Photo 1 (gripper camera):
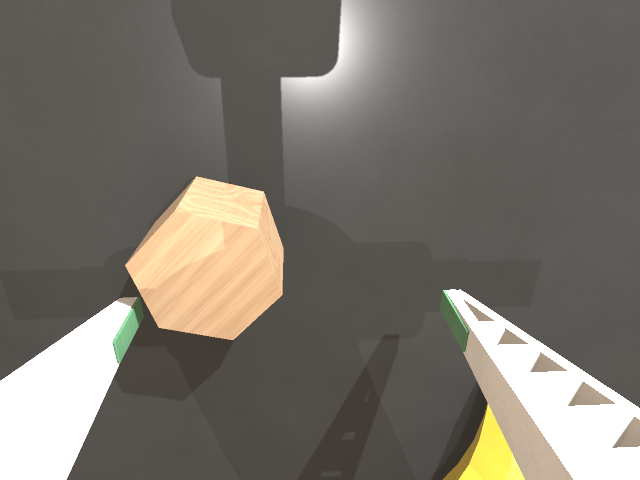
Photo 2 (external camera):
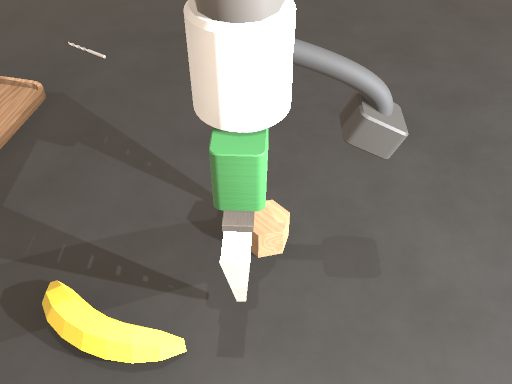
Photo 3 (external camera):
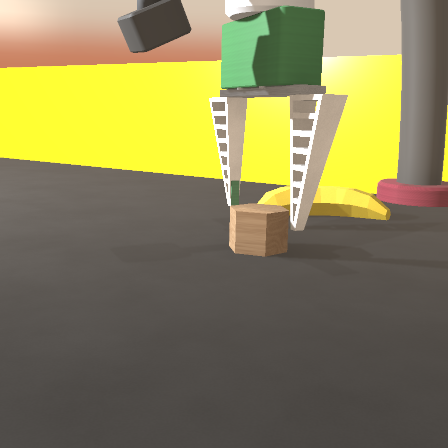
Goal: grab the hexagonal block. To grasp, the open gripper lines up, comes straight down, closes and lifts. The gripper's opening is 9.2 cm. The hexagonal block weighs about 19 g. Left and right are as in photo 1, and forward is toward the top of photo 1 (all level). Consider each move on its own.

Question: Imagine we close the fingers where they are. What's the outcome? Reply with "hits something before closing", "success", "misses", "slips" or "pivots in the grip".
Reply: slips

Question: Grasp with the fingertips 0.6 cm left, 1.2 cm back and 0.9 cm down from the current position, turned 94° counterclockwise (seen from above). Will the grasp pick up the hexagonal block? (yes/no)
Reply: no

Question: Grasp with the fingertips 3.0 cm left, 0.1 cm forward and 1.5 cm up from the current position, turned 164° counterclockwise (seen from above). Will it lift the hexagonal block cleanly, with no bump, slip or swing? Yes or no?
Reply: No

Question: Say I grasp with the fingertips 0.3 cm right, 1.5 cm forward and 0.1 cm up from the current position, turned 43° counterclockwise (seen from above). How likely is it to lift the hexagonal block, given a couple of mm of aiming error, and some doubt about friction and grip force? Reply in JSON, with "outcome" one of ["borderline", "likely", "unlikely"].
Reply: {"outcome": "unlikely"}

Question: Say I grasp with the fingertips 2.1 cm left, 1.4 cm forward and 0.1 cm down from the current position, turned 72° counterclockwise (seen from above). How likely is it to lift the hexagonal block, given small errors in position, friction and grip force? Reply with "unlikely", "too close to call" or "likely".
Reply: likely

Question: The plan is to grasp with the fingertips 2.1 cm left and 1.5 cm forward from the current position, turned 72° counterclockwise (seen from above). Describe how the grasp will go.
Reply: It's held firmly, and lifts cleanly.

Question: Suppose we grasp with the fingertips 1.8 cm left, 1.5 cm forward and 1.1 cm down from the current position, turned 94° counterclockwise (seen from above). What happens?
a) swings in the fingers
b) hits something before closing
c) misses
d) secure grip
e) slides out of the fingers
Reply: d

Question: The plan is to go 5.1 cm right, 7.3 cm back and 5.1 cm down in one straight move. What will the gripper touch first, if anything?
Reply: The table

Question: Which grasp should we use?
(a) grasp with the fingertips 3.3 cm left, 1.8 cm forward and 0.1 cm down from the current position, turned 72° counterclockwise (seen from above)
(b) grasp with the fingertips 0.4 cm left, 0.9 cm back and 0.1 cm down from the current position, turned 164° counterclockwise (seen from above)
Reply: (a)

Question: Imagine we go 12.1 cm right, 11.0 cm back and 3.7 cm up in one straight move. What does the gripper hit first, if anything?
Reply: Nothing
